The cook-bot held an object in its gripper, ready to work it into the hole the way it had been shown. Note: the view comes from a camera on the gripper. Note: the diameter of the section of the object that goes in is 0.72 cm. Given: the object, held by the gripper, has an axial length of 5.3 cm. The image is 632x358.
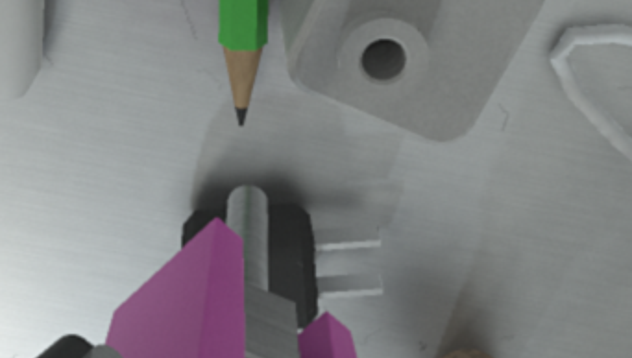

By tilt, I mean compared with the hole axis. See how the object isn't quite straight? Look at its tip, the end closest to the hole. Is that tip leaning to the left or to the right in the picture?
Right
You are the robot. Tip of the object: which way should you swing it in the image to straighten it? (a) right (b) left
b
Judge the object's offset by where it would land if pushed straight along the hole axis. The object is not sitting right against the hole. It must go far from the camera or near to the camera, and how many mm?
Near to the camera, by 20.6 mm.
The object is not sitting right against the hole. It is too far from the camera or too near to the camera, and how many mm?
Too far from the camera, by 20.6 mm.
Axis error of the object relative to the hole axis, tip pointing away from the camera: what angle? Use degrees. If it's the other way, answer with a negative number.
3
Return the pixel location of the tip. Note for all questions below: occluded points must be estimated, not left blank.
(247, 202)
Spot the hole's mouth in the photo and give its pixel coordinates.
(384, 60)
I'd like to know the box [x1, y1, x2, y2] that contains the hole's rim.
[361, 39, 406, 81]
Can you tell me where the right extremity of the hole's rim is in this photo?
(406, 56)
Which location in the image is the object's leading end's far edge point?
(251, 220)
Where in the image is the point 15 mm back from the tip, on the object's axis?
(246, 246)
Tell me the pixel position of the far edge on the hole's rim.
(388, 81)
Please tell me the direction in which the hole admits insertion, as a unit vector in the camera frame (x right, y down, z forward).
[0.00, -0.29, 0.96]
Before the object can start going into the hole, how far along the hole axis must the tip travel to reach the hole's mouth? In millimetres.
3.9 mm
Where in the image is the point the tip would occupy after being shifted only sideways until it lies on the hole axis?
(388, 68)
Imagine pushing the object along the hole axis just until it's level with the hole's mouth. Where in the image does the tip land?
(247, 192)
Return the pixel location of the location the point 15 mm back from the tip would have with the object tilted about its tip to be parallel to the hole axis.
(249, 249)
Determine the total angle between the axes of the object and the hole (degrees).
3
